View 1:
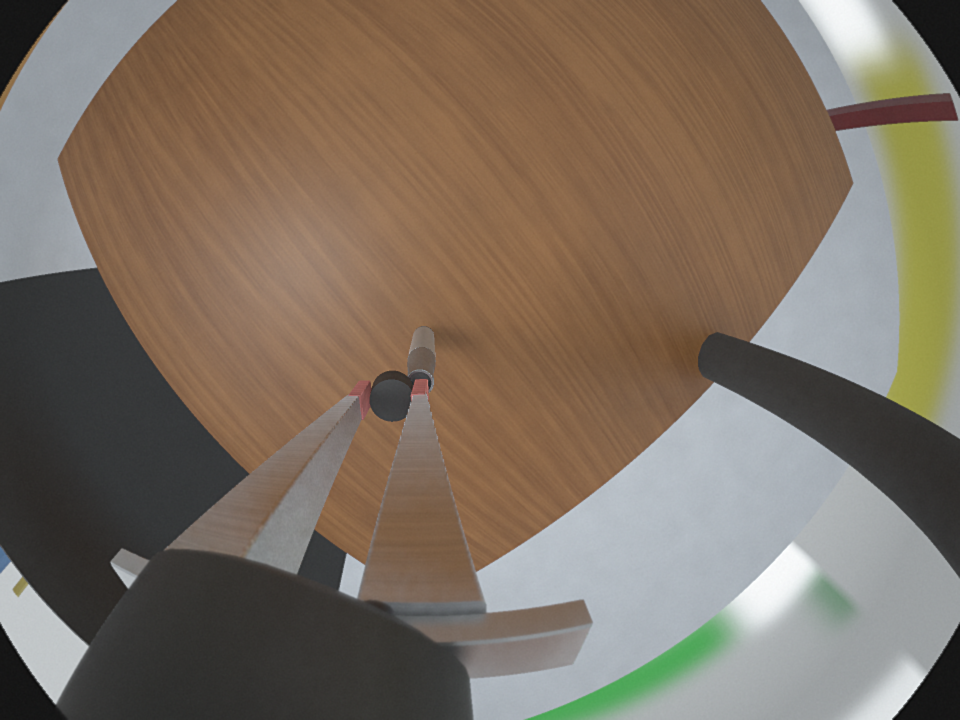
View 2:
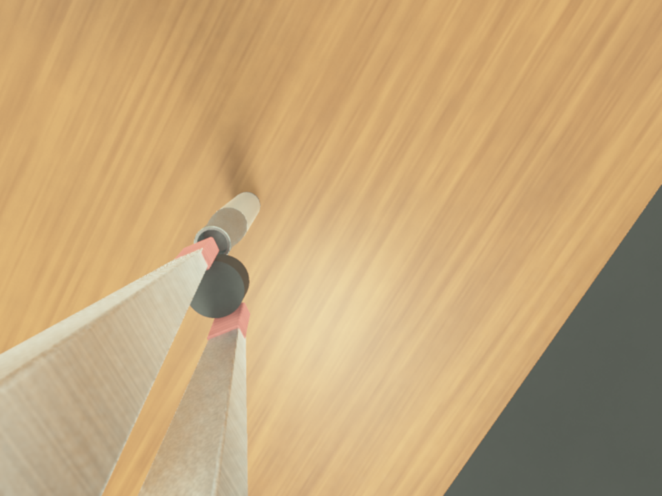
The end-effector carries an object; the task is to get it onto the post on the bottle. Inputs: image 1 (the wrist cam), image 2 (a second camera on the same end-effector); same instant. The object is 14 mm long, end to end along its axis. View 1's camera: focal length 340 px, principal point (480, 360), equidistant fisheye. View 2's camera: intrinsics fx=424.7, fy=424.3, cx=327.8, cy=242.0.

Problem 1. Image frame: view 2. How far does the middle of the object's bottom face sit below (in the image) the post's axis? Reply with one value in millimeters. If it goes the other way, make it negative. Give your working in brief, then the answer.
Leading end at (222, 280), post at (212, 244)
Gap along the axis ≈ 9.5 mm
Pushed straight on, it lands at (226, 273)
Its miss has a component of 29.8 px toward the bottom of the picture
Scale that way ≈ 2.37 px/mm
Offset = 29.8 / 2.37 = 12.6 mm
Answer: 12.6
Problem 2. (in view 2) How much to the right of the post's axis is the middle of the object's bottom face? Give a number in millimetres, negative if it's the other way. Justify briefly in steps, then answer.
Leading end at (222, 280), post at (212, 244)
Gap along the axis ≈ 9.5 mm
Pushed straight on, it lands at (226, 273)
Its miss has a component of 12.4 px to the right
Scale that way ≈ 2.48 px/mm
Offset = 12.4 / 2.48 = 5.0 mm
Answer: 5.0
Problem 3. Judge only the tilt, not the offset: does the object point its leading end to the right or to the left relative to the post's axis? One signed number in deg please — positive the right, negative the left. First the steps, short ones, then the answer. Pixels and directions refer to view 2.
Leading end at (222, 280)
10 mm back along its center line: (217, 287)
If it were straight, that would be at (217, 288)
The difference has a component of 0.6 px to the left
At about 2.76 px/mm, that's 0.6 / 2.76 = 0.2 mm
Its rear end leans asin(0.2 / 10) = 1° that way, so its leading end points to the right
Answer: 1
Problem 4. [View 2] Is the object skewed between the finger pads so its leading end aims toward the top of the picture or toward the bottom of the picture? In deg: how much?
7 degrees down
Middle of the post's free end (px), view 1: (419, 383)
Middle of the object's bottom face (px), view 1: (392, 390)
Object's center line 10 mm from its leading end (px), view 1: (392, 397)
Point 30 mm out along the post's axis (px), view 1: (418, 405)
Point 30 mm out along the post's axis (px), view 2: (194, 263)
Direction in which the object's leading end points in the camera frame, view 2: [-0.05, -0.14, 0.99]
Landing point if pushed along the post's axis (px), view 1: (394, 384)
